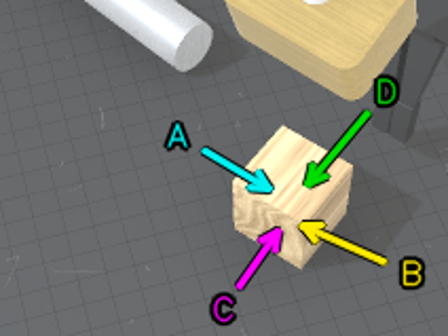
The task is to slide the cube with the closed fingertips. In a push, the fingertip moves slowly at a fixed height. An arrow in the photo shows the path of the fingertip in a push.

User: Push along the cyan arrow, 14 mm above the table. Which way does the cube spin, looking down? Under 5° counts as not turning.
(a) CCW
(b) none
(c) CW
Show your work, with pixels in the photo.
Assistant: The push goes from (204, 150) to (269, 188).
In the photo, it goes mostly right.
The center of mass is at (291, 198).
The push's line passes through the center of mass.
Pushing right, through the center of mass, slides it with almost no turn.
Answer: b
